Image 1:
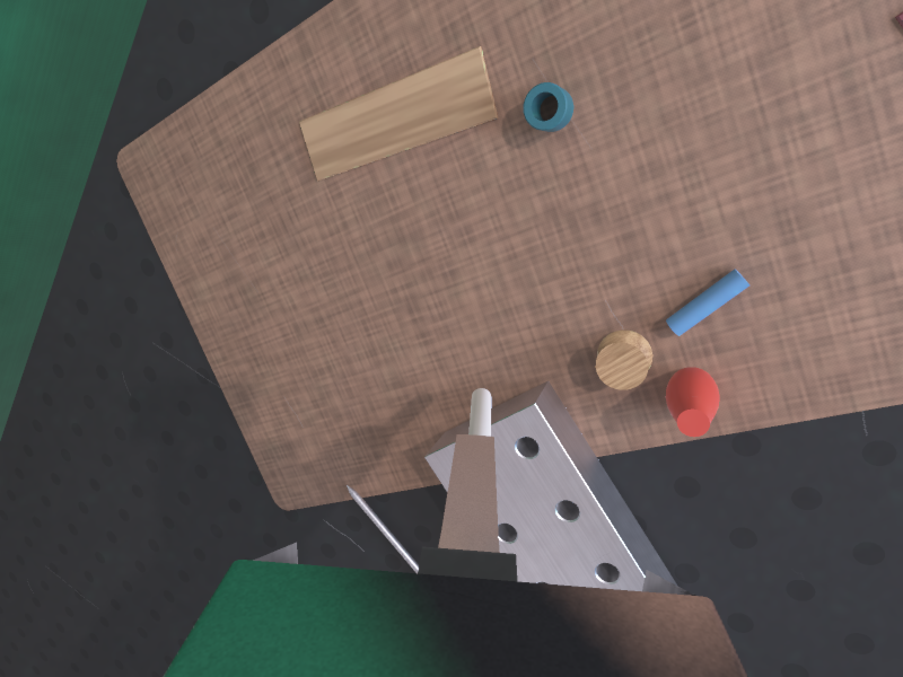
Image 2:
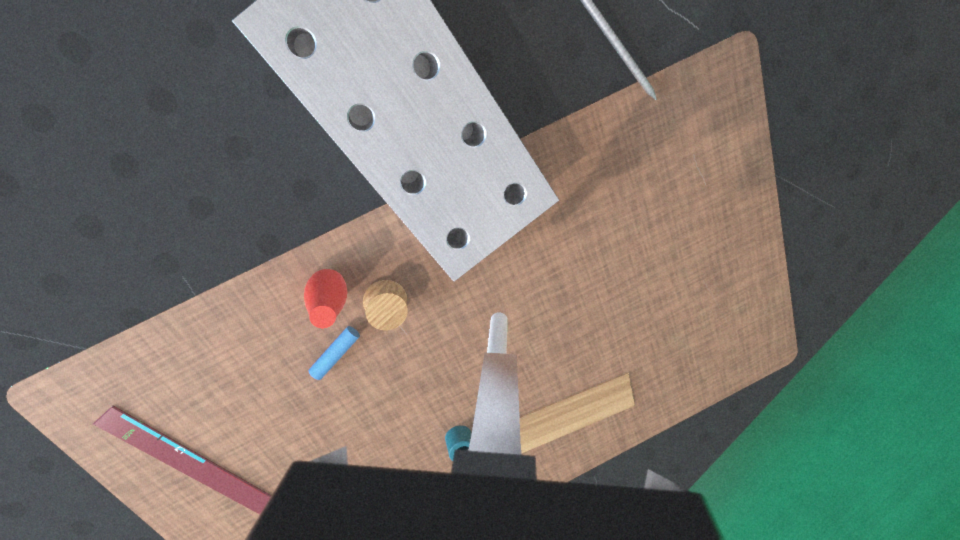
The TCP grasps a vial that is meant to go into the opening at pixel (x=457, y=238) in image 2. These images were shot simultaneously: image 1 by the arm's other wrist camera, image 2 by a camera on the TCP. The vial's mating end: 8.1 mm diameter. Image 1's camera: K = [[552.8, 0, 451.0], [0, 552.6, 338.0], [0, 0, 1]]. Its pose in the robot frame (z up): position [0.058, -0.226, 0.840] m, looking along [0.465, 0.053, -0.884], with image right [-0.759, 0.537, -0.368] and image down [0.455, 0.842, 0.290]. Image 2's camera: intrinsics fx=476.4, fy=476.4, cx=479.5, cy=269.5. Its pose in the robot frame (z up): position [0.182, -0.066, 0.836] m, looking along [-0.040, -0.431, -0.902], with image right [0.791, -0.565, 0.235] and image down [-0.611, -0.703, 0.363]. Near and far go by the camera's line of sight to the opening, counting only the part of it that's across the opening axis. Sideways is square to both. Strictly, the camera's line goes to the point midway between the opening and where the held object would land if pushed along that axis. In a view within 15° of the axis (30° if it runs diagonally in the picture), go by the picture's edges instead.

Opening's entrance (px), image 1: (527, 447)
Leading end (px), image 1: (481, 396)
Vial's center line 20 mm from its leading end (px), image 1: (480, 419)
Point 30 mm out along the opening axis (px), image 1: (509, 481)
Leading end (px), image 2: (499, 319)
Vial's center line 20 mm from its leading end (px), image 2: (497, 339)
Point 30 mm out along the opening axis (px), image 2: (471, 259)
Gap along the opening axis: 25 mm
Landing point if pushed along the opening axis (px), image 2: (486, 298)
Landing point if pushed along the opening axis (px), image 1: (498, 375)
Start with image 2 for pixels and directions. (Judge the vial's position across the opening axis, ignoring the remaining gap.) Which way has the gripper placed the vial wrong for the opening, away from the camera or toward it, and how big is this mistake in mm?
Away from the camera, 37 mm.
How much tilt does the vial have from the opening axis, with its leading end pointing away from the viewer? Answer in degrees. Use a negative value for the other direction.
10
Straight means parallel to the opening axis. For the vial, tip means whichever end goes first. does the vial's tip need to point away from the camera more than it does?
no
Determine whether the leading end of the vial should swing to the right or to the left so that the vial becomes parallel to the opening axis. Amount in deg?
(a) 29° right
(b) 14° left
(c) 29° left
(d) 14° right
b
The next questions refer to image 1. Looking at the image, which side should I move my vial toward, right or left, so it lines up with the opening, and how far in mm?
Right, 15 mm
